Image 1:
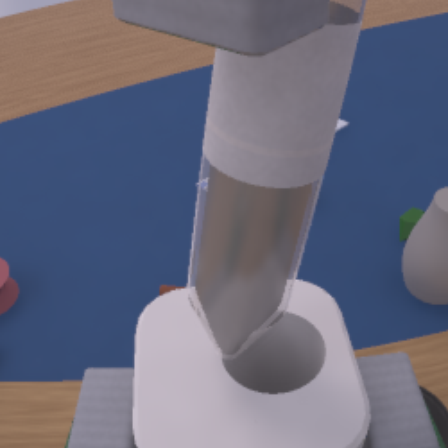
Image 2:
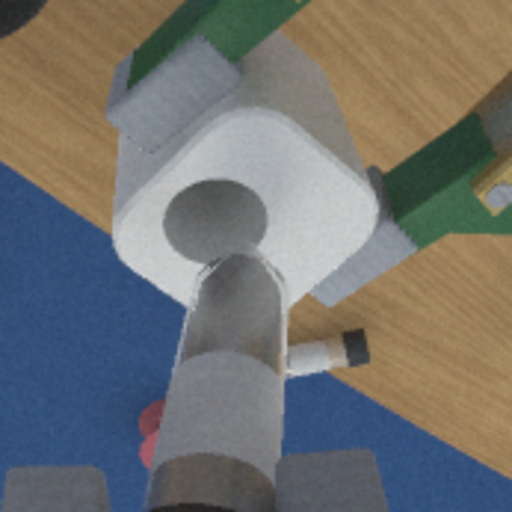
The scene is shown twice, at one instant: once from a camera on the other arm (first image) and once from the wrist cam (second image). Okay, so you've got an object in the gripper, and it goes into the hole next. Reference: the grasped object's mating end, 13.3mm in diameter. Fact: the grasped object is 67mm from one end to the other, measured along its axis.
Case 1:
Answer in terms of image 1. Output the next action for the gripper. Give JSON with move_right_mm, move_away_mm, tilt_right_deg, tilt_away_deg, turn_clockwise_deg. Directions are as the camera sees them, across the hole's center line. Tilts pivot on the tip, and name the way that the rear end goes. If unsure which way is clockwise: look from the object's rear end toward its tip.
{"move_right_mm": 6.6, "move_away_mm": 0.1, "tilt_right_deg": -10, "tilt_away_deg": -3, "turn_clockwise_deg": 0}
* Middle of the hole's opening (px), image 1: x=273, y=349
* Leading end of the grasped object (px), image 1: x=227, y=350
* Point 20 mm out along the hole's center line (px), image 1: x=273, y=251
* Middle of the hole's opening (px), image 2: x=215, y=223
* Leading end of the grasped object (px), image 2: x=246, y=250
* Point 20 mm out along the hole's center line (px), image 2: x=225, y=312
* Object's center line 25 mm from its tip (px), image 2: x=232, y=354
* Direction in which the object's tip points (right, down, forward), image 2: [0.10, -0.37, 0.92]
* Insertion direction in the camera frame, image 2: [-0.07, -0.45, 0.89]
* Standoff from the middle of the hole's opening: 0.5 mm
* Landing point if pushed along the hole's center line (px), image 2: x=246, y=248
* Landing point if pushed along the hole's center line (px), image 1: x=227, y=352
